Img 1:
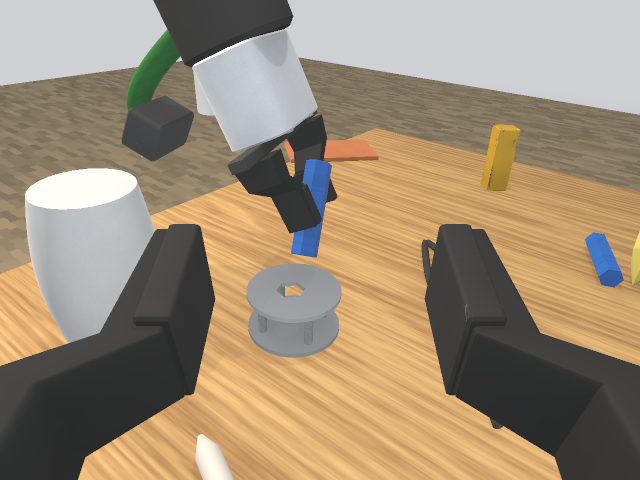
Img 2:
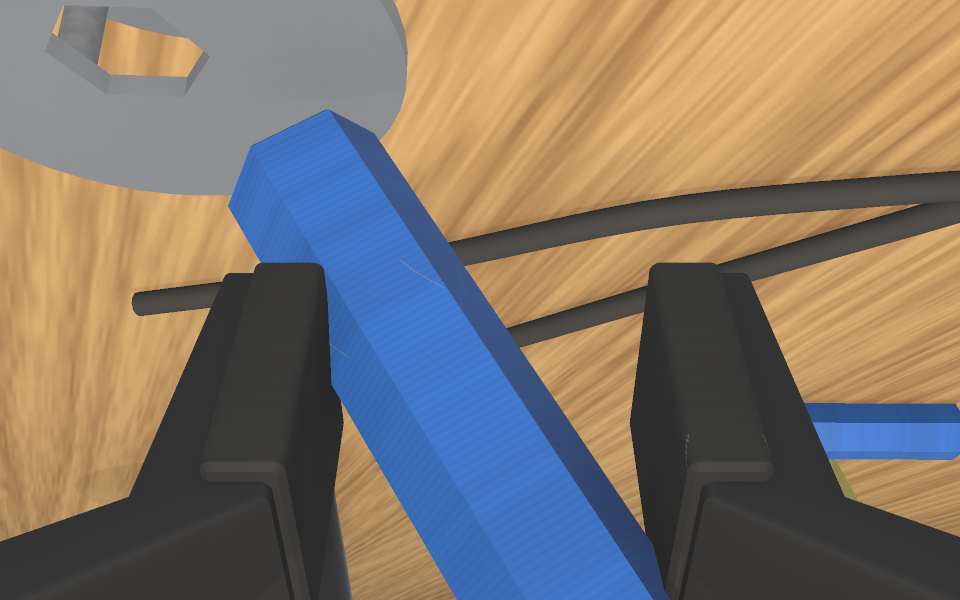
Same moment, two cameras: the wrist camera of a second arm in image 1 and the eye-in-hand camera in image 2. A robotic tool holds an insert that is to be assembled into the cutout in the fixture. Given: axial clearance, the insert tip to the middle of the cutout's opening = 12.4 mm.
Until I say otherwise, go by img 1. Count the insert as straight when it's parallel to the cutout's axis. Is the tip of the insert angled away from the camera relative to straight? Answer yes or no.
no

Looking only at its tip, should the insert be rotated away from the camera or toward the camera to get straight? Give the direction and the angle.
Away from the camera, 30°

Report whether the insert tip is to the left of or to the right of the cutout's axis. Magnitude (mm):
Right, 7.5 mm

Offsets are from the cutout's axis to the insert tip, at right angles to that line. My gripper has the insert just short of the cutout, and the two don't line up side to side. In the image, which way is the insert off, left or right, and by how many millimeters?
Right, 7.5 mm

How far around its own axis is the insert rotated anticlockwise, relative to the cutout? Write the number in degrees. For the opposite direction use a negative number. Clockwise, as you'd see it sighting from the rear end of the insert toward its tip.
3

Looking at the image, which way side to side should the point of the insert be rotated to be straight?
Right

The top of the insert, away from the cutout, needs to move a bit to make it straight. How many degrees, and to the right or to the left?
9° to the left

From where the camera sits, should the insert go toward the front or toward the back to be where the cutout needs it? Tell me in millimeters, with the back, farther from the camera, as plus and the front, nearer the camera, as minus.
-17.0 mm
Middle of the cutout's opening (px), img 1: [290, 289]
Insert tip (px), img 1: [303, 255]
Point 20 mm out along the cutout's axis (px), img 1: [290, 259]
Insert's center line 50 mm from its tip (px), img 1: [317, 172]
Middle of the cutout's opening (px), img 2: [127, 53]
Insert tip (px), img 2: [300, 166]
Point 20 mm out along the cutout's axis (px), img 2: [96, 225]
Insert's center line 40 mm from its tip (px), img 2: [514, 506]
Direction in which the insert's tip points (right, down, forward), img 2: [-0.52, -0.77, 0.37]
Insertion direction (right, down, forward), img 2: [0.00, -0.91, 0.41]
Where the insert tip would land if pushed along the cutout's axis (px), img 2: [309, 63]
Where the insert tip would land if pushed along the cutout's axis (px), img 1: [303, 273]
